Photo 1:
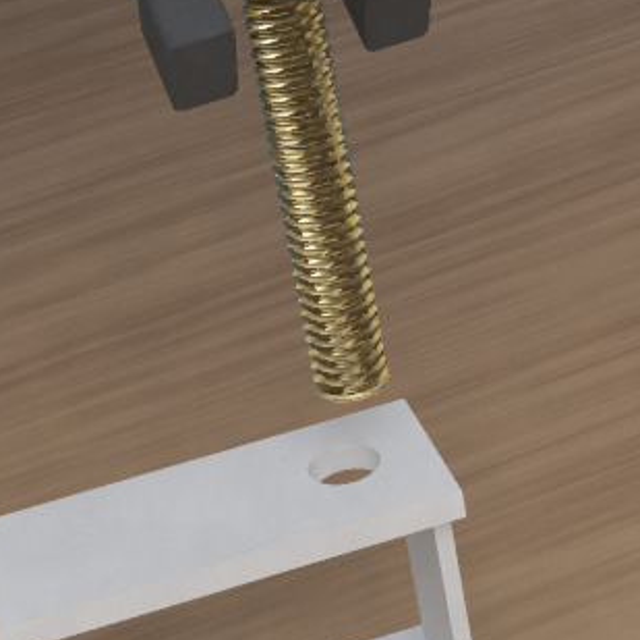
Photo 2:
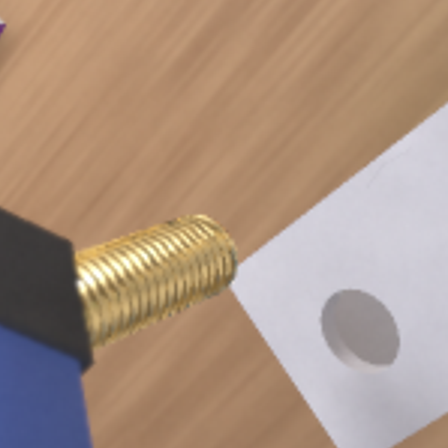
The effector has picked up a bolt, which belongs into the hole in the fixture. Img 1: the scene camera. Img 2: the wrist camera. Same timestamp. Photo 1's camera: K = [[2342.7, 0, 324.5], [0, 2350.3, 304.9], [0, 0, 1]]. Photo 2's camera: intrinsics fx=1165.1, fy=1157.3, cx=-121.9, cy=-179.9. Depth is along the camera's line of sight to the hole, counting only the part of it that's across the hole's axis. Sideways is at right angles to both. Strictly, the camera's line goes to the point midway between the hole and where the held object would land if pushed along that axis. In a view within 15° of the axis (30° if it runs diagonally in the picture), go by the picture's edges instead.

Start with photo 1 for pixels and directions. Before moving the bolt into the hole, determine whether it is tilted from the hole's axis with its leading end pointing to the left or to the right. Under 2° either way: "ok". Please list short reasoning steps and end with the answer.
Leading end at (352,384)
50 mm back along its center line: (297,88)
If it were straight, that would be at (295,93)
The difference has a component of 3.1 px to the right
At about 6.81 px/mm, that's 3.1 / 6.81 = 0.5 mm
Its back end leans asin(0.5 / 50) = 1° that way, so its leading end points to the left
So: ok
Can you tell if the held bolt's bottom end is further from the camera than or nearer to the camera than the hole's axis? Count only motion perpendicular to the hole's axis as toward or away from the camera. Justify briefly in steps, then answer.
Photo 1: leading end at (352,384), hole at (344,464)
Photo 2: leading end at (203,253), hole at (359,330)
Let g be the gap along the axis, d the offset away from photo 1's camera, and s the offset to the right in photo 1
s ≈ 3.8 mm
In photo 1 it looks 11.8 mm out along the axis: 0.85 g + 0.53 d = 11.8
In photo 2 it looks -17.9 mm across the axis (down is positive): 1.0 d - 0.05 s = -17.9
Solving: g = 24.9 mm, d = -17.7 mm
So: Nearer
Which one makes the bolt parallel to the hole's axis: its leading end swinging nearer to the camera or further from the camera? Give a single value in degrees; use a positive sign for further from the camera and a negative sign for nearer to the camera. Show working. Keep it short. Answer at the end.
Leading end at (352,384)
50 mm back along its center line: (297,88)
If it were straight, that would be at (295,93)
The difference has a component of 5.5 px further from the camera
At about 2.67 px/mm, that's 5.5 / 2.67 = 2.1 mm
Its back end leans asin(2.1 / 50) = 2° that way, so its leading end points nearer to the camera
So: 2
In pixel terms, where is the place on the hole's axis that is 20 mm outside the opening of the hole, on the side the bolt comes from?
(323,362)
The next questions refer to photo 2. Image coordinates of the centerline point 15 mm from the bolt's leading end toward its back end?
(150,274)
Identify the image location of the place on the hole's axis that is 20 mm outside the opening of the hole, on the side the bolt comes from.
(300,358)
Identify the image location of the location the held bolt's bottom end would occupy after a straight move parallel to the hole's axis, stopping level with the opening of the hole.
(281,229)
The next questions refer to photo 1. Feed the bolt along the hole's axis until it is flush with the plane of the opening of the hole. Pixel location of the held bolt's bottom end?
(378,517)
